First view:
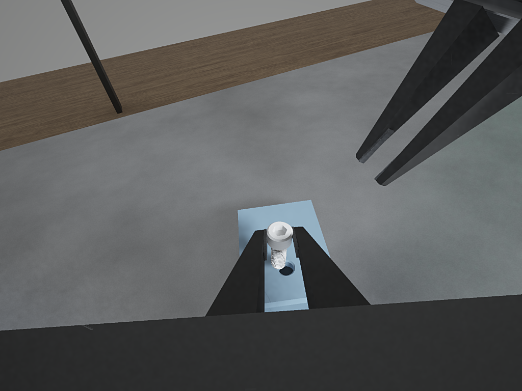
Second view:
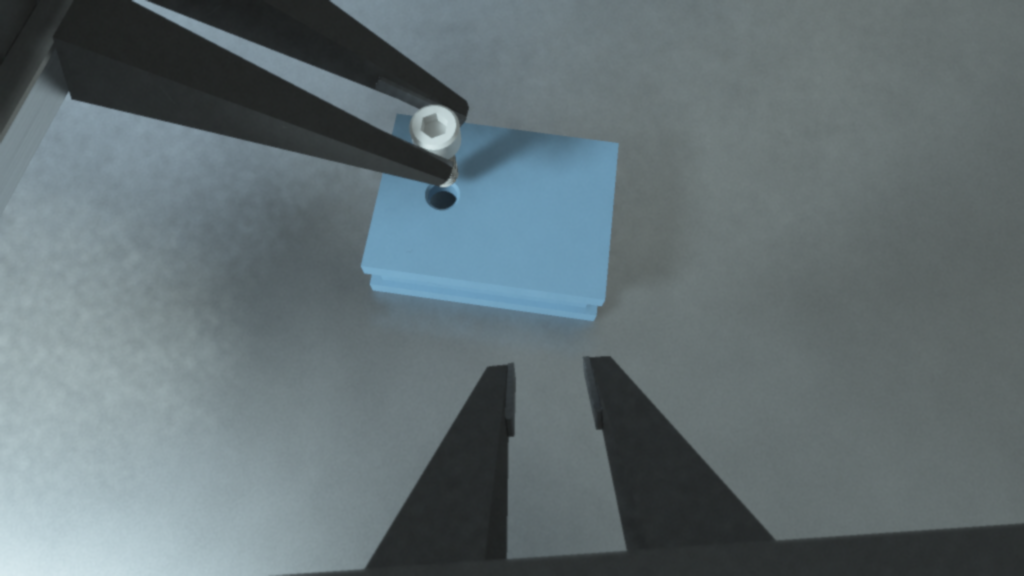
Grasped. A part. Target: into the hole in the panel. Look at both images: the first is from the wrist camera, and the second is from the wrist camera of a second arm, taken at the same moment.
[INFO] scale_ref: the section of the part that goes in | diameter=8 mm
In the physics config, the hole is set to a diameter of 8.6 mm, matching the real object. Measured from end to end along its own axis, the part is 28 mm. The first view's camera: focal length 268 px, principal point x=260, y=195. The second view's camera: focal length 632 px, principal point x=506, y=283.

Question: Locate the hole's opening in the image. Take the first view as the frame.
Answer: x=285, y=267
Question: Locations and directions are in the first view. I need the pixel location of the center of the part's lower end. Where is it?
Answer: x=278, y=263
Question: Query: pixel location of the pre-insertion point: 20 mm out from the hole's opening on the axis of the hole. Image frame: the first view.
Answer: x=284, y=245
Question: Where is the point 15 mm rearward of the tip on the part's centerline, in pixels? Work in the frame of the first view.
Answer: x=279, y=246
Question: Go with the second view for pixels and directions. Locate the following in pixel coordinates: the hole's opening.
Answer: x=442, y=194
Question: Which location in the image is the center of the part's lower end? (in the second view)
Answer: x=444, y=174
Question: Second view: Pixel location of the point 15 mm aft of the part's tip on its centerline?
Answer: x=439, y=150
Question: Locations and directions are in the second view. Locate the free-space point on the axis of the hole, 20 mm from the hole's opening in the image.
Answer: x=437, y=158
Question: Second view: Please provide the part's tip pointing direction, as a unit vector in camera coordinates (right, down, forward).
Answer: [0.00, 0.27, 0.96]
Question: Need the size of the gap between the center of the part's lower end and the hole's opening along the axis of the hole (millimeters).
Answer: 4.7
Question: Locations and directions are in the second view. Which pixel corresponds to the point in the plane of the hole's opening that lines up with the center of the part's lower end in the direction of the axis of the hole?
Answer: x=445, y=183
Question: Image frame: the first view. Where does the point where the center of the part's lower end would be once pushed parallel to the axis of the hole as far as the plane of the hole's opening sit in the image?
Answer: x=278, y=268
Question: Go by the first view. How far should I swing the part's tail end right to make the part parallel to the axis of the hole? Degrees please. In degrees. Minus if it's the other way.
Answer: -5
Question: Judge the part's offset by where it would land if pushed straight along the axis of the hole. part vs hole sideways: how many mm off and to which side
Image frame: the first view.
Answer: 4.0 mm, left
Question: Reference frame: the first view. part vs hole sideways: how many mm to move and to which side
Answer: 4.0 mm, right
